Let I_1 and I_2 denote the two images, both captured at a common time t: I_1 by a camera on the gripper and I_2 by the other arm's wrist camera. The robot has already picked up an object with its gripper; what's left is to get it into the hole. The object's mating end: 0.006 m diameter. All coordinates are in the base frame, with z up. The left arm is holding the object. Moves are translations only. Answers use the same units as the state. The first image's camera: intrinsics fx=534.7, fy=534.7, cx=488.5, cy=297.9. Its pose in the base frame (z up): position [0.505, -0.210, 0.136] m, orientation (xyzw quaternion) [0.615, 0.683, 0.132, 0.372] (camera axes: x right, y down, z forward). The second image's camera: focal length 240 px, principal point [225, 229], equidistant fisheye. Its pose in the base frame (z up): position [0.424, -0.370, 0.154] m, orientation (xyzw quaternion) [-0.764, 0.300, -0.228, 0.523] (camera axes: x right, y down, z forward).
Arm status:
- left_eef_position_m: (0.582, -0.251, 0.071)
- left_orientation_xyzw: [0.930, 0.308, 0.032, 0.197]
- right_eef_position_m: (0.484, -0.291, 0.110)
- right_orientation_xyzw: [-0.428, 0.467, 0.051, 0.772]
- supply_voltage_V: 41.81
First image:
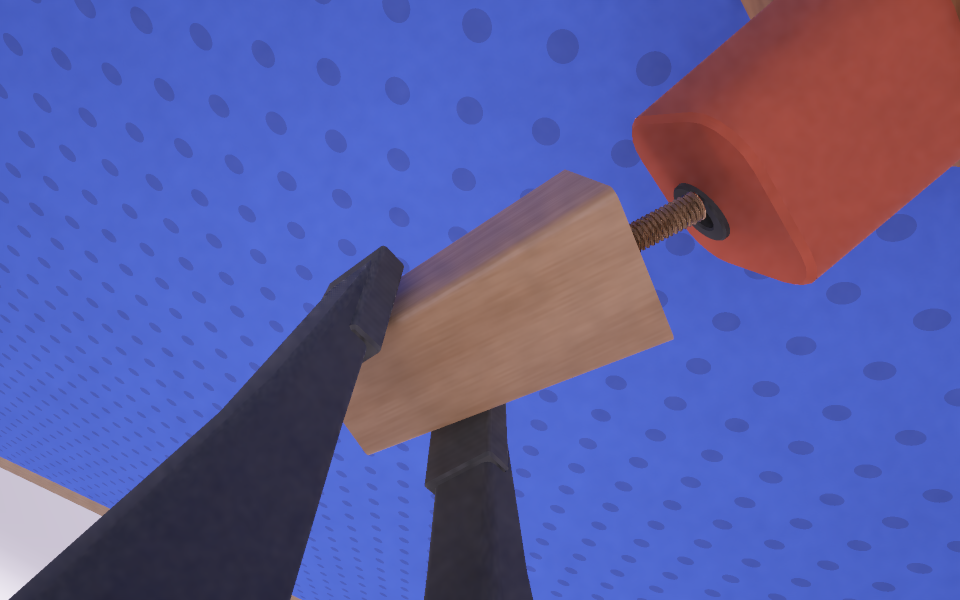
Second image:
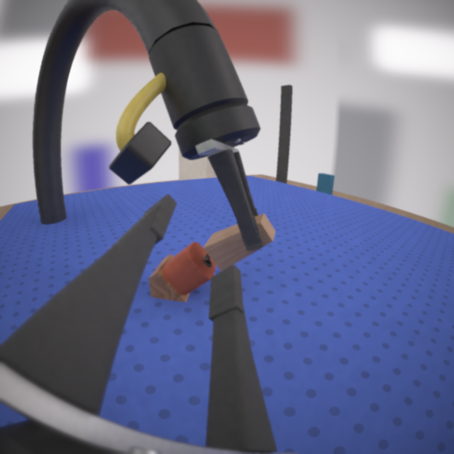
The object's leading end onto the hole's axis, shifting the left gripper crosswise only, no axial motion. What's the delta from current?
(0.006, 0.000, -0.005)
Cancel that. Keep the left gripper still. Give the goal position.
(0.582, -0.251, 0.071)
